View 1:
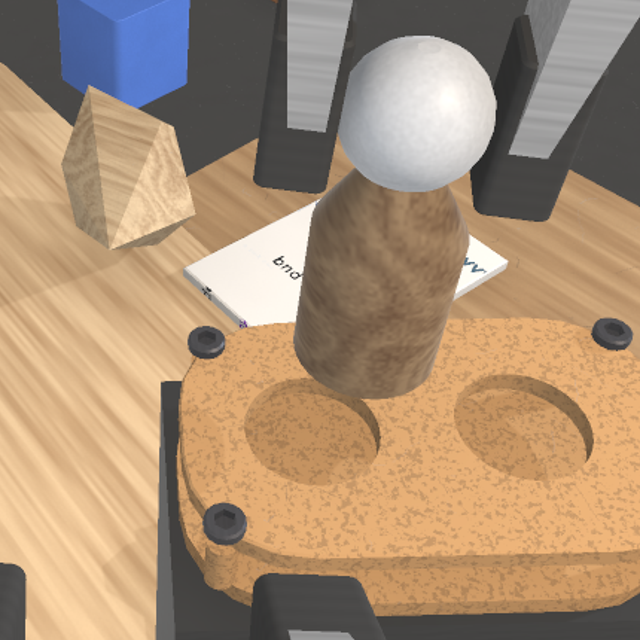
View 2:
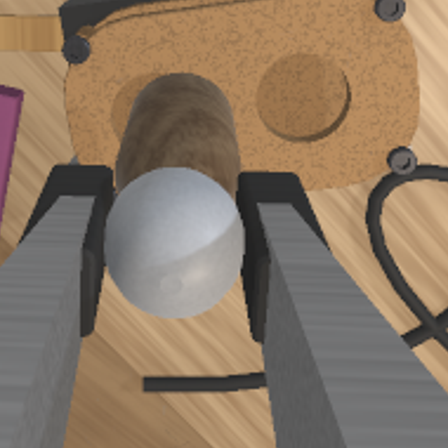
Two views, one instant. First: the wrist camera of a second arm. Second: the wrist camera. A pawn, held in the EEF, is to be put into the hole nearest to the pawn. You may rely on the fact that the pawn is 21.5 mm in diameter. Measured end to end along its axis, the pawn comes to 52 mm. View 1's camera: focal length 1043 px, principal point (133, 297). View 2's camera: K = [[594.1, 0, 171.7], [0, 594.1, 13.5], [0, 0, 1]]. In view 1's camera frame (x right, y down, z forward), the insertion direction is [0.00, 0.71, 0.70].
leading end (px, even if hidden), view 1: (363, 347)
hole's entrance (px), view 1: (312, 429)
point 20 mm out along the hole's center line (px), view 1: (327, 345)
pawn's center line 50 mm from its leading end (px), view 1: (425, 65)
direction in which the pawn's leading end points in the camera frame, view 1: [0.00, 0.71, 0.70]
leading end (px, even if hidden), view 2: (181, 121)
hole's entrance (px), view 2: (156, 117)
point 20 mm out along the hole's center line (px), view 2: (150, 154)
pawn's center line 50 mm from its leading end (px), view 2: (172, 272)
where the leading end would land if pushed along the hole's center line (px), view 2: (183, 97)
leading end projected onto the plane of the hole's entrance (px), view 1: (349, 408)

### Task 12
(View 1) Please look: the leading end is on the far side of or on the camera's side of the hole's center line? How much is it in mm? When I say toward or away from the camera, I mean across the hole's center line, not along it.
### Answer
far side, 6 mm

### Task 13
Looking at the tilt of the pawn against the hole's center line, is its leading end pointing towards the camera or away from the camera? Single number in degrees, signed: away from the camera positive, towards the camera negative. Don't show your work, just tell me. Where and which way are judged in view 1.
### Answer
0

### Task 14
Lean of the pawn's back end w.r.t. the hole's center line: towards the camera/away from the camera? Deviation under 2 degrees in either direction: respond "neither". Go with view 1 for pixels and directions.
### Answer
neither

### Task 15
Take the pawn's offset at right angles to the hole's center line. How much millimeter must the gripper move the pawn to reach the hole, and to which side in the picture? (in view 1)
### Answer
5 mm to the left

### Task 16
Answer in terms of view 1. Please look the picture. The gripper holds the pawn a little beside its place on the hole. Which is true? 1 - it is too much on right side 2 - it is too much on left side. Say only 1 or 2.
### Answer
1
